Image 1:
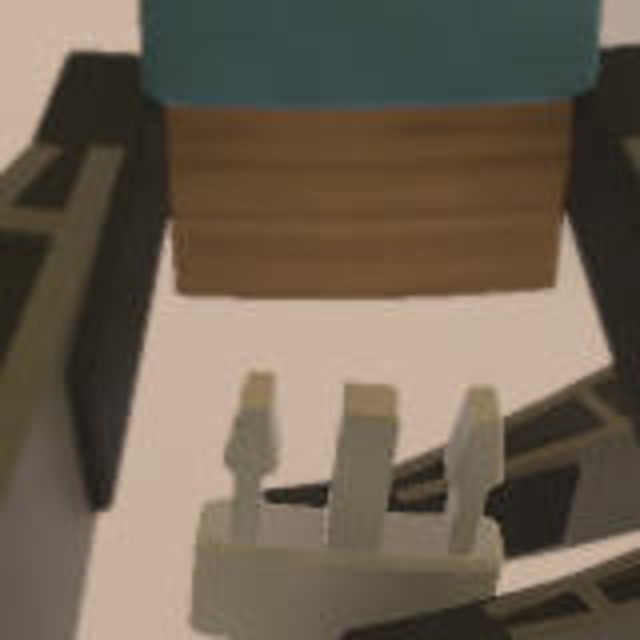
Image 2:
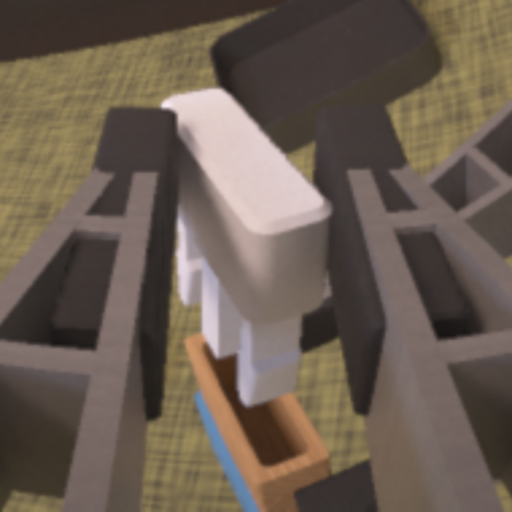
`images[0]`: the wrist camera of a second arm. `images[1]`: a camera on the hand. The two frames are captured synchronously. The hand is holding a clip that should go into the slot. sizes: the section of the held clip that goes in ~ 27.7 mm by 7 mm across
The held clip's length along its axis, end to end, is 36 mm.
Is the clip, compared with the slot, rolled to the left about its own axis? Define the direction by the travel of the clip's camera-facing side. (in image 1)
Yes

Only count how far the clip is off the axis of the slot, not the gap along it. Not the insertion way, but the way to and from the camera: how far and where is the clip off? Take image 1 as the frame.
1.1 mm too far from the camera

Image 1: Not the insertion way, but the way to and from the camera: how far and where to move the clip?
1.1 mm closer to the camera

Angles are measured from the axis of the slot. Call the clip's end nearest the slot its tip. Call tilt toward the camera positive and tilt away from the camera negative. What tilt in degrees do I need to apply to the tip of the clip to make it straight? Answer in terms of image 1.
+10°

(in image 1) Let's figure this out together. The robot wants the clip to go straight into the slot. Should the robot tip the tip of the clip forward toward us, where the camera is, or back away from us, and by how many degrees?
Forward toward us, 10 degrees.

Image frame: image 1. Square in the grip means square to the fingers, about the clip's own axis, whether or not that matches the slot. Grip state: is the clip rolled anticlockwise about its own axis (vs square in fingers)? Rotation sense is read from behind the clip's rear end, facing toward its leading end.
Yes

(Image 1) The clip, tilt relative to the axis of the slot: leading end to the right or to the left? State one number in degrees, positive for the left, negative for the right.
-5

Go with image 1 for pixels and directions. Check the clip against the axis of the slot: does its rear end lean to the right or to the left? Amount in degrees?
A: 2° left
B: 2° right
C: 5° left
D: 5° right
C
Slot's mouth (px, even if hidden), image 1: (364, 259)
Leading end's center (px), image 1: (372, 399)
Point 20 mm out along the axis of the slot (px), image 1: (361, 402)
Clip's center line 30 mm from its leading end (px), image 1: (341, 591)
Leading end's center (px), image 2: (233, 341)
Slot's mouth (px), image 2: (251, 396)
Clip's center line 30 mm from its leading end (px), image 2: (236, 187)
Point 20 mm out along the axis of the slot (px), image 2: (237, 335)
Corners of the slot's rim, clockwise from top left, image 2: (199, 343), (241, 329), (312, 451), (263, 470)
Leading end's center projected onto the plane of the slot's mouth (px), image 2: (248, 403)
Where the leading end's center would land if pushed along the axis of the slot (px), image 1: (376, 252)
